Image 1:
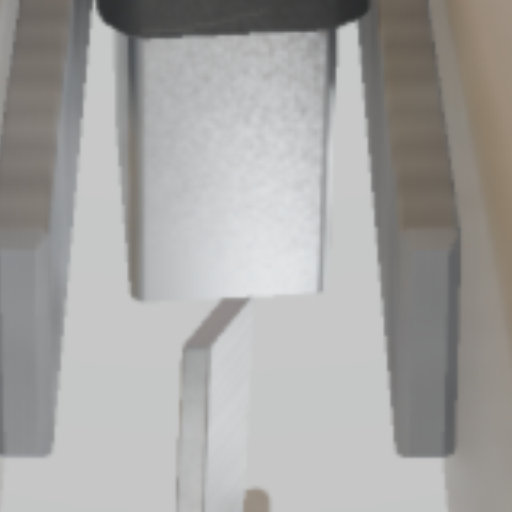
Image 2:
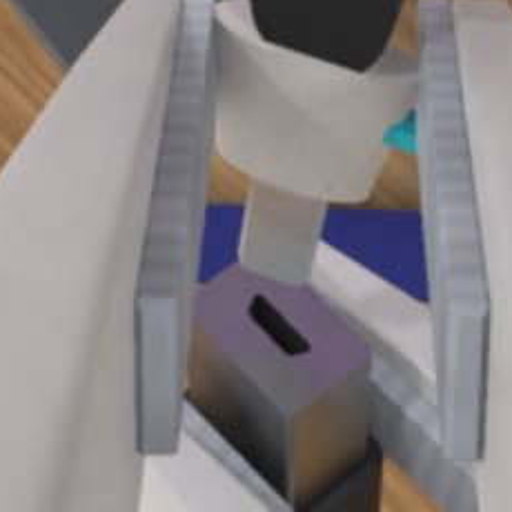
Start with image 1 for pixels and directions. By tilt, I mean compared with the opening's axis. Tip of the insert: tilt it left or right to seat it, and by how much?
Left by 2°

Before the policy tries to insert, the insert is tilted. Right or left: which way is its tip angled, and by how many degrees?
Right, 2 degrees

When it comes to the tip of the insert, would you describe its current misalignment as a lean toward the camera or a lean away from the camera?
Away

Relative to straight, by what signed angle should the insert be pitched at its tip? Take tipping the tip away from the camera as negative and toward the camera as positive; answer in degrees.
+7°

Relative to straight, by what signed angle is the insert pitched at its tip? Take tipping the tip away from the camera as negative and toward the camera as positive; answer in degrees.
-7°
